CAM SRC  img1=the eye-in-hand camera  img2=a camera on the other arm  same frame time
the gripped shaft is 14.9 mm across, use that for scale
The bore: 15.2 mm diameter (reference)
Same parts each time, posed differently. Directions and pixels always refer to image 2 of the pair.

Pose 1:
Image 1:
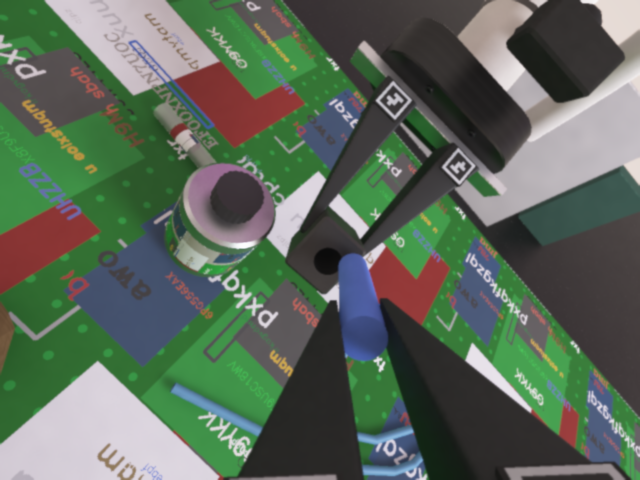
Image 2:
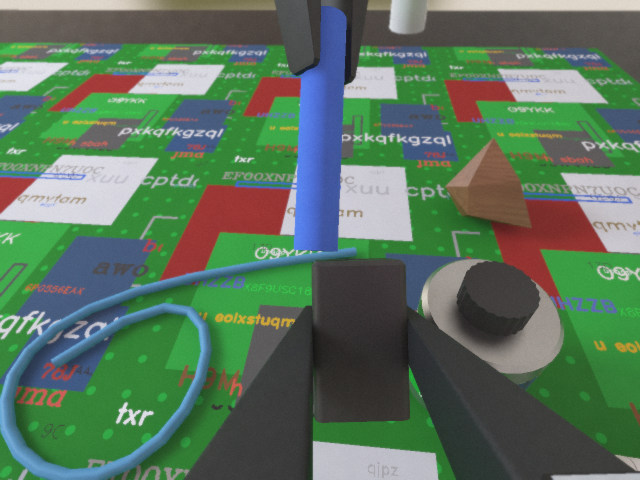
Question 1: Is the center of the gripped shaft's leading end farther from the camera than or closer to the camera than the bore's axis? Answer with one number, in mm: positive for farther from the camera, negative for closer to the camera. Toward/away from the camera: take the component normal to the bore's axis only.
-7

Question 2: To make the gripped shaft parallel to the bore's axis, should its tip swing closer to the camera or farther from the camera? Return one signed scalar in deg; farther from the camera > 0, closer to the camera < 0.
+1

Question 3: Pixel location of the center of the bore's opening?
(346, 259)

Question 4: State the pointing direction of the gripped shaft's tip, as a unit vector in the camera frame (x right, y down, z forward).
[-0.04, 1.00, -0.04]

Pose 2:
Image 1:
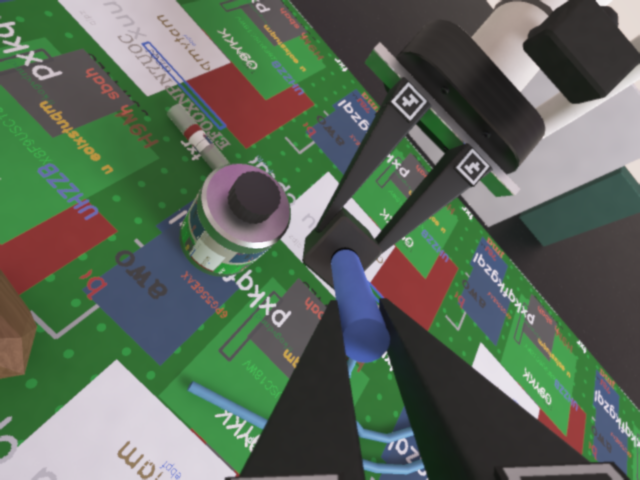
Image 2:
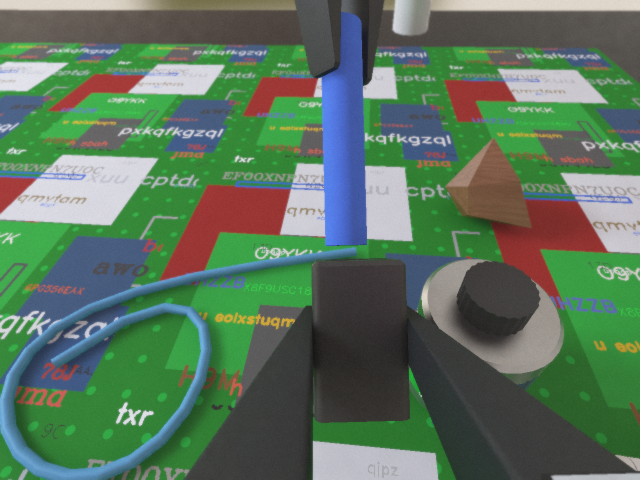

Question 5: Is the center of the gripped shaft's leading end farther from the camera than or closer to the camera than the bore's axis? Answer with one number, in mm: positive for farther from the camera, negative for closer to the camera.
0

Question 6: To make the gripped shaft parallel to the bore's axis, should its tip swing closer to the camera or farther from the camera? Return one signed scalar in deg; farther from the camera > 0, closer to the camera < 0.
0

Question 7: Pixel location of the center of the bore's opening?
(346, 259)

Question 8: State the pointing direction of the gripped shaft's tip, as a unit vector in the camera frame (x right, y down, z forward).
[0.02, 1.00, -0.03]

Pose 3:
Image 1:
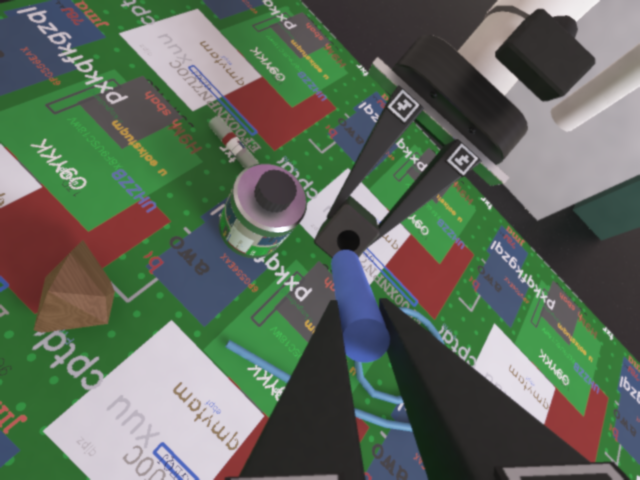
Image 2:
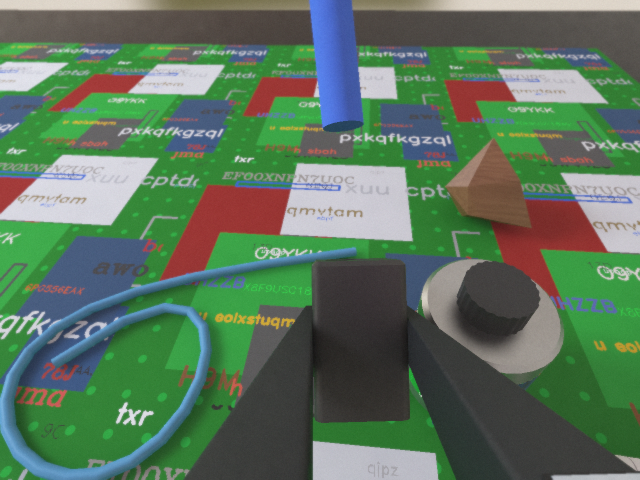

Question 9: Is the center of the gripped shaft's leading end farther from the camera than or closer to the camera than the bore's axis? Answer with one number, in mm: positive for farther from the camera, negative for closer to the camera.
0

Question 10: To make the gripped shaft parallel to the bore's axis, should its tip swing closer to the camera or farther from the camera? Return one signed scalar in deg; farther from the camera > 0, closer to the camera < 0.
-5

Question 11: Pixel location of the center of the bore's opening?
(346, 259)

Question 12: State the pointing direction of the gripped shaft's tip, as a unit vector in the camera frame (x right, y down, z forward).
[0.11, 0.99, 0.05]
